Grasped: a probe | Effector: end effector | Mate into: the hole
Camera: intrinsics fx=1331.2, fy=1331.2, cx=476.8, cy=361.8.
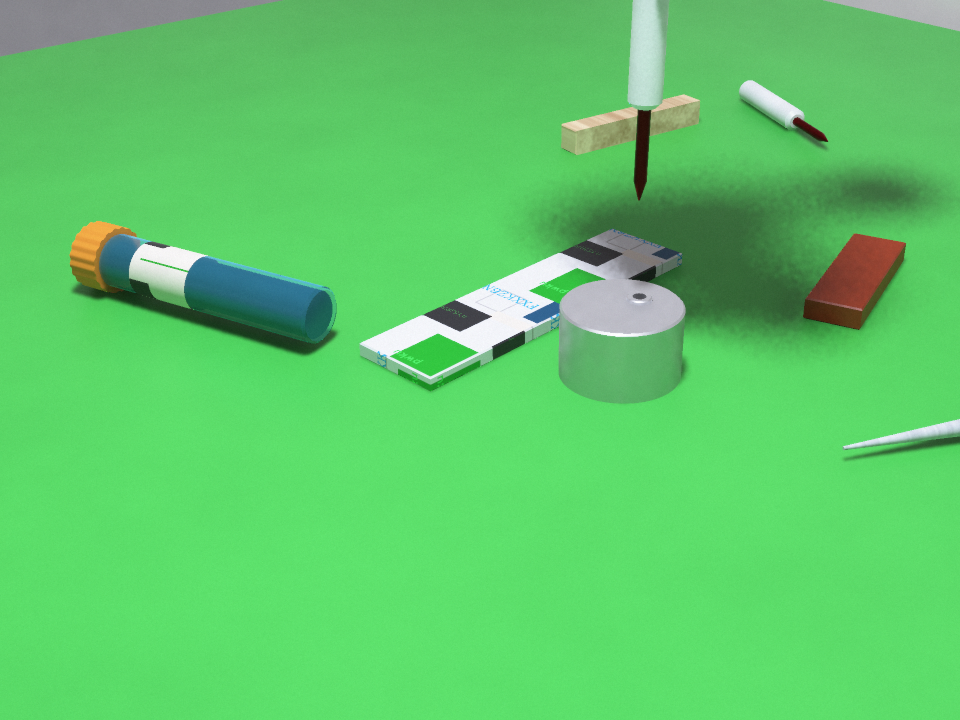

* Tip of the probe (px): (639, 200)
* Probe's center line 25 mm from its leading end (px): (643, 128)
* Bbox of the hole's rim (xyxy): [632, 293, 646, 299]
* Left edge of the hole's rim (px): (632, 295)
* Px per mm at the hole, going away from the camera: 1.3
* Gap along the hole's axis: 3.60 cm
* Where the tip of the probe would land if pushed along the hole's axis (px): (634, 294)
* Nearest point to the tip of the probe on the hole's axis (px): (644, 201)
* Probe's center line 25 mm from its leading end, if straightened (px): (642, 129)
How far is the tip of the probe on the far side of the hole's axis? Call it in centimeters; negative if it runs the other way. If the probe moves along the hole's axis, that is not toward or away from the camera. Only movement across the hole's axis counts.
0.10
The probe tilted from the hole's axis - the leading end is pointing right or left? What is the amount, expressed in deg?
1° left
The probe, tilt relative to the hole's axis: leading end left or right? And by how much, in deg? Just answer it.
1° left
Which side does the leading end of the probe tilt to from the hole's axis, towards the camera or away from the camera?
Towards
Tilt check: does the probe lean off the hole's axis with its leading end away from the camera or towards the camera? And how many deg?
3° towards
